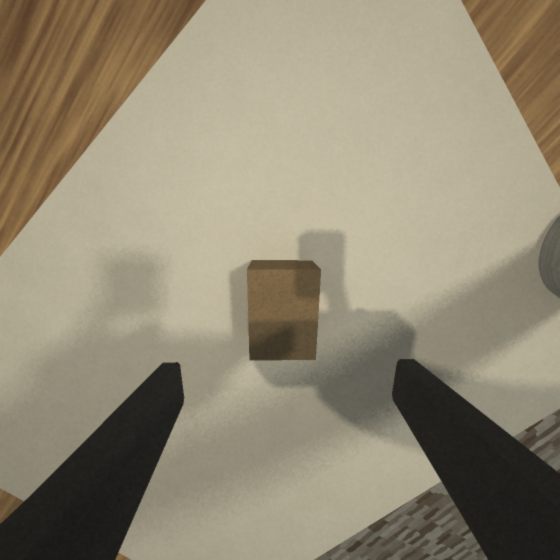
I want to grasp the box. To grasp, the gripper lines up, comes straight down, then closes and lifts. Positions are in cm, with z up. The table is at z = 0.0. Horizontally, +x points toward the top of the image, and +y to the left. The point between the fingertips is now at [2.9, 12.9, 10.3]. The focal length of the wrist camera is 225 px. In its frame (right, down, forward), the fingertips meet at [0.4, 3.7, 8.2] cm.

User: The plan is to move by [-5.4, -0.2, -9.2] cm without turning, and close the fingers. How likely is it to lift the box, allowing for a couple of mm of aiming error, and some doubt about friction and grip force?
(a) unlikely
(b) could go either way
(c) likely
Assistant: a
